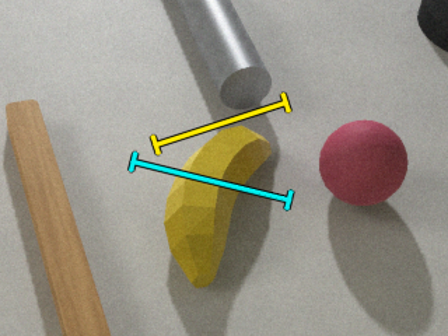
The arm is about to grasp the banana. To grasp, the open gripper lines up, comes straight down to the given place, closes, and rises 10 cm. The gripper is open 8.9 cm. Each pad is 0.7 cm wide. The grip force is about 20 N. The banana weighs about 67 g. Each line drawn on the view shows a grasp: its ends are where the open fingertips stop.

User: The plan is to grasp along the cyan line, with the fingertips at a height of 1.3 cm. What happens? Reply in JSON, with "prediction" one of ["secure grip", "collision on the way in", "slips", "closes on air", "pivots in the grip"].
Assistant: {"prediction": "secure grip"}
